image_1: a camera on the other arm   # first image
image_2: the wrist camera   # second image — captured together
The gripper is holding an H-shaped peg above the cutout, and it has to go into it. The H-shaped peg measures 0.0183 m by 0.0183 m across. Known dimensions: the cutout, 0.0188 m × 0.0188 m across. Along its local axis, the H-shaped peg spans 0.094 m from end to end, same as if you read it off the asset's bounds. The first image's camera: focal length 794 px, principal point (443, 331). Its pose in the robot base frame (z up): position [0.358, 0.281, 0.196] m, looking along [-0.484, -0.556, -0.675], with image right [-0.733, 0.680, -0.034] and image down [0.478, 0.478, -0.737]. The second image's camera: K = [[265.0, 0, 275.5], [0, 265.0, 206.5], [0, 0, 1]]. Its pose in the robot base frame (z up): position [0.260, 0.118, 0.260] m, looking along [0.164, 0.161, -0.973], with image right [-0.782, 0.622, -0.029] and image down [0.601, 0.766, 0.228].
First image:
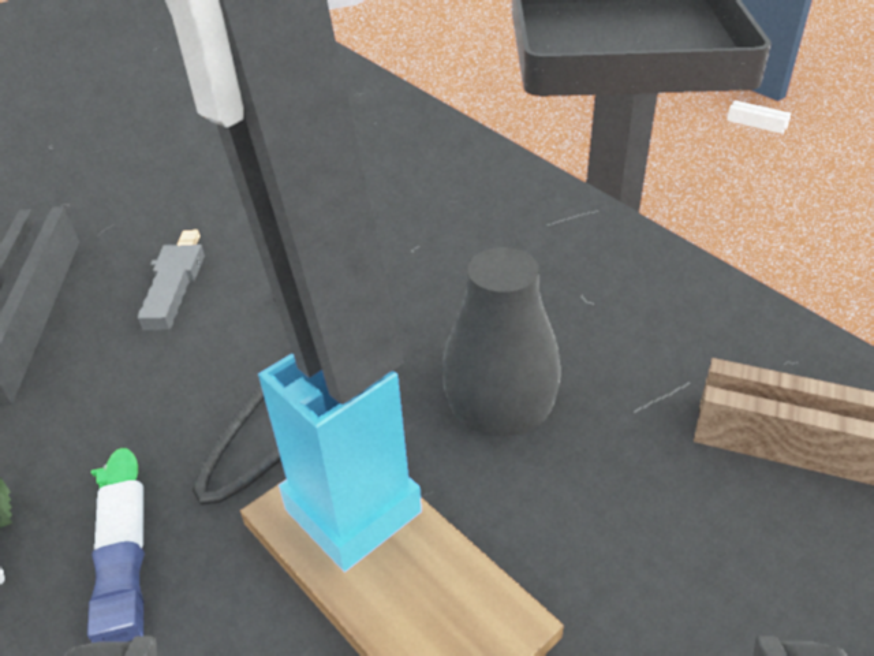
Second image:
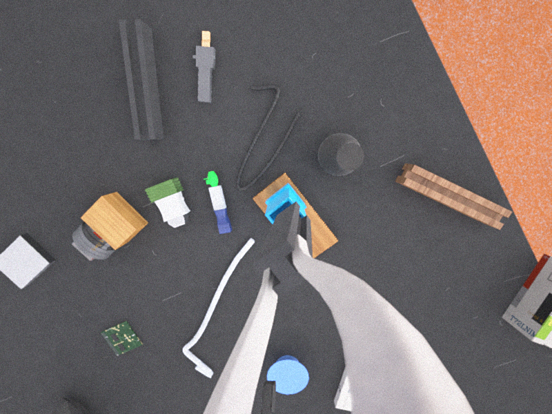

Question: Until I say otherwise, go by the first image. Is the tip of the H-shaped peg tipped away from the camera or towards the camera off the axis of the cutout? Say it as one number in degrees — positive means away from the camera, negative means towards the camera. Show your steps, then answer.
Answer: Tip at (350, 365)
50 mm back along its center line: (300, 181)
If it were straight, that would be at (321, 183)
The difference has a component of 6.3 px away from the camera
At about 2.69 px/mm, that's 6.3 / 2.69 = 2.3 mm
Its back end leans asin(2.3 / 50) = 3° that way, so its tip points towards the camera
Answer: -3
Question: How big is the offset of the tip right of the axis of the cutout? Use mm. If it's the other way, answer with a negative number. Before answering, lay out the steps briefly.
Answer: Tip at (350, 365), cutout at (327, 373)
Gap along the axis ≈ 1.3 mm
Pushed straight in, it lands at (351, 369)
Its miss has a component of 24.2 px right
Scale that way ≈ 4.25 px/mm
Offset = 24.2 / 4.25 = 5.7 mm
Answer: 5.7
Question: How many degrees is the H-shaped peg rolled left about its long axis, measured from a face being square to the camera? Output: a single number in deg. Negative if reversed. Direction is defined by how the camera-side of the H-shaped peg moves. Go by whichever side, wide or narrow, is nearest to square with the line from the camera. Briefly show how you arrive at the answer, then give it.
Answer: Across its tip, its midline runs from (319, 386) to (380, 345)
Square to the camera, that would run from (312, 375) to (387, 355)
So it's rolled about 27° right
Answer: -27
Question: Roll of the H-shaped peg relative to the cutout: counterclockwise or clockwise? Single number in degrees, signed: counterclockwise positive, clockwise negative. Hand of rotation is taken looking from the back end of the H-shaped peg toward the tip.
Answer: -1
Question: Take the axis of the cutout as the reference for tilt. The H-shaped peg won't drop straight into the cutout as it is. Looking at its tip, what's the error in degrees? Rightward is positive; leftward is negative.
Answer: +5°
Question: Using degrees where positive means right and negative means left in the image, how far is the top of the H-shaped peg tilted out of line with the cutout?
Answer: -5°
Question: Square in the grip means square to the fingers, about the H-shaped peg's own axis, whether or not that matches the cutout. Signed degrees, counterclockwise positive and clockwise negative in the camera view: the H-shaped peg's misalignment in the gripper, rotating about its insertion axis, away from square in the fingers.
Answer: -11°
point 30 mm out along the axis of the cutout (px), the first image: (308, 273)
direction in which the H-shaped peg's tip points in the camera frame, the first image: [0.12, 0.75, 0.65]
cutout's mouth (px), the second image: (286, 217)
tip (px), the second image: (293, 217)
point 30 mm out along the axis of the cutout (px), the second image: (286, 229)
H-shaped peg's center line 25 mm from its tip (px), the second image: (292, 226)
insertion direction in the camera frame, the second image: [0.03, -0.23, 0.97]
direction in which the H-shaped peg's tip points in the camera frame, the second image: [0.11, -0.19, 0.97]
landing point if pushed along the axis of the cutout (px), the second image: (293, 217)
